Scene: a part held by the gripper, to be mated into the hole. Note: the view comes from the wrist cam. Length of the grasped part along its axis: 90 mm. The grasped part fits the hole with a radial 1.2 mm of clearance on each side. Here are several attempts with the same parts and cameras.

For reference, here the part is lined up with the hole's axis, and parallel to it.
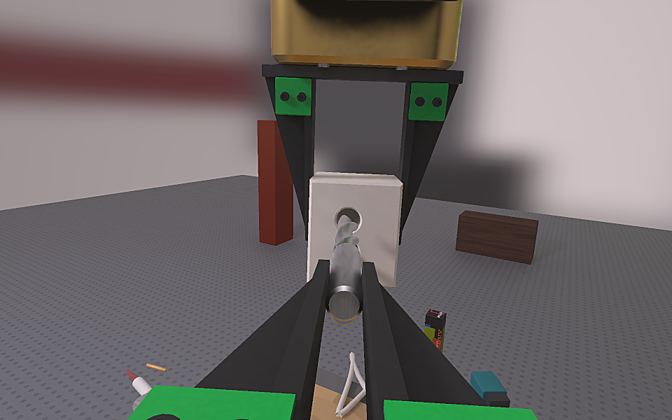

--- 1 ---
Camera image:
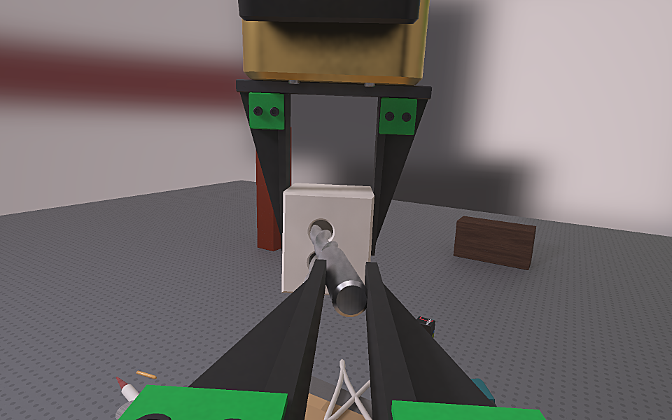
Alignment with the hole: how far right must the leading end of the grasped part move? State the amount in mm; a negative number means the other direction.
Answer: 0

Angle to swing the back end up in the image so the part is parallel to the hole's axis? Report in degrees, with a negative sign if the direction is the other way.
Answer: -3
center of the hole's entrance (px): (321, 231)

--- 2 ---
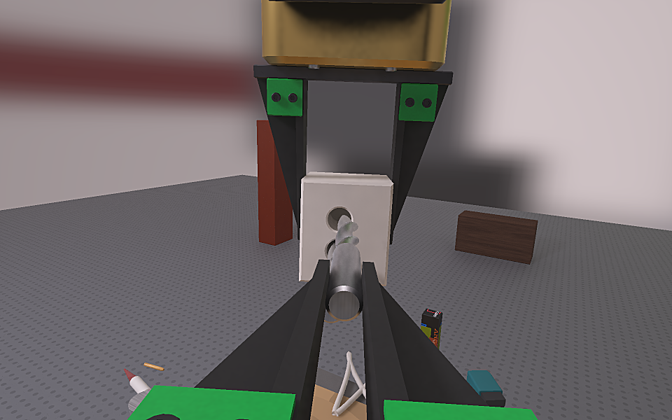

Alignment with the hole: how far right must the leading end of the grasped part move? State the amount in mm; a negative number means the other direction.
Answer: -4

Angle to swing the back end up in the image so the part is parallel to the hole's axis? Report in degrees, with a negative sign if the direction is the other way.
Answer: 0
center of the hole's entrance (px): (339, 219)
